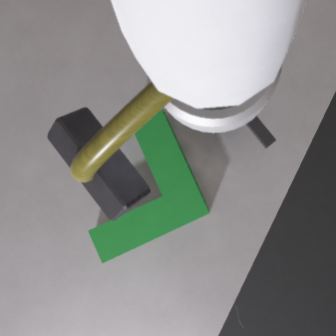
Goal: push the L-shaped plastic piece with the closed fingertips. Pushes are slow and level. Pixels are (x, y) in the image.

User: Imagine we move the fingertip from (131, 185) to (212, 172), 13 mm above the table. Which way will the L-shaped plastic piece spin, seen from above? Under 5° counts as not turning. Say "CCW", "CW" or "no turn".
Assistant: CW
